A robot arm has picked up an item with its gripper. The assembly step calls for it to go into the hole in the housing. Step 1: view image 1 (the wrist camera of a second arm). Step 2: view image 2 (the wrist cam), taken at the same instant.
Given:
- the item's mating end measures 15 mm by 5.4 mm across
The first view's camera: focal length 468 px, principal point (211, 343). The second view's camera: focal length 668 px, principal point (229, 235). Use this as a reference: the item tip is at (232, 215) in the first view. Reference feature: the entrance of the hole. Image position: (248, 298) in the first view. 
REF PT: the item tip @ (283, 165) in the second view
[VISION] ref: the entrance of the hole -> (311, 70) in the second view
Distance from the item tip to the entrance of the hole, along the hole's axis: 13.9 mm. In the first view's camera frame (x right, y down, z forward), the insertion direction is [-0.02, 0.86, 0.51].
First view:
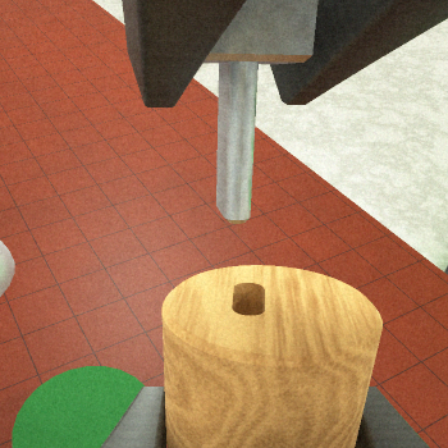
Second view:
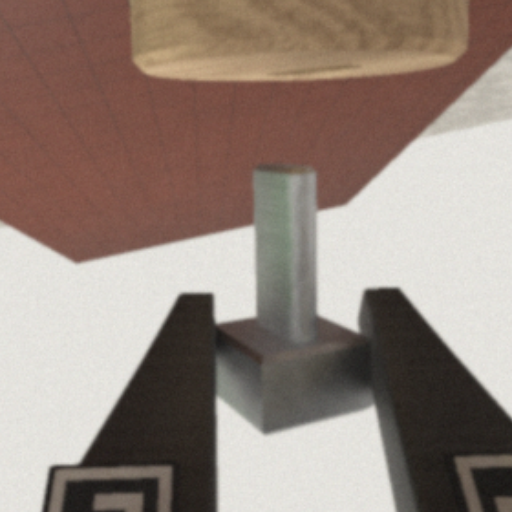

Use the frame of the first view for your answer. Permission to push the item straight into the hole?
Not yet. Twist the item 13° clockwise, as seen from its rear end. Move the item 4.4 mm right and 10.9 mm towards the camera. Then push it straight in.
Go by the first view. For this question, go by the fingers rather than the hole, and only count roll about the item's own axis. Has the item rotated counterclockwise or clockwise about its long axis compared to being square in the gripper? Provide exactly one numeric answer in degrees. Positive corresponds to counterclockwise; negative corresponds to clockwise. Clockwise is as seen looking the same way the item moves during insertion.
-25
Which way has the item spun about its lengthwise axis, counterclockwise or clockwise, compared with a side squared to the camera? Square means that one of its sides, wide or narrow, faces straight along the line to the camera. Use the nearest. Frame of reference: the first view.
Counterclockwise
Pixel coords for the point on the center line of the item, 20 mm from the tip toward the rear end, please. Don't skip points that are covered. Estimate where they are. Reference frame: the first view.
(236, 110)
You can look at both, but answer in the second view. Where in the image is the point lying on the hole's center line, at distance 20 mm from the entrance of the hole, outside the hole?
(312, 209)
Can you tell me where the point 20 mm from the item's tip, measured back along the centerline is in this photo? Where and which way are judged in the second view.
(285, 285)
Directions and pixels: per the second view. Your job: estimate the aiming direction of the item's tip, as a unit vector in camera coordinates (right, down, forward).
[-0.03, -0.99, -0.17]
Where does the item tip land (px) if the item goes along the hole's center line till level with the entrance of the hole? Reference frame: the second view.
(282, 77)
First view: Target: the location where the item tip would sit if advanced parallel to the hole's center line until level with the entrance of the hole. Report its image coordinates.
(229, 276)
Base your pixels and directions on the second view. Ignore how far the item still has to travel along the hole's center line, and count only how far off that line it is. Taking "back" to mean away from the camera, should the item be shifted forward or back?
forward
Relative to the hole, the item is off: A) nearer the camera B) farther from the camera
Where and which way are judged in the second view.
B
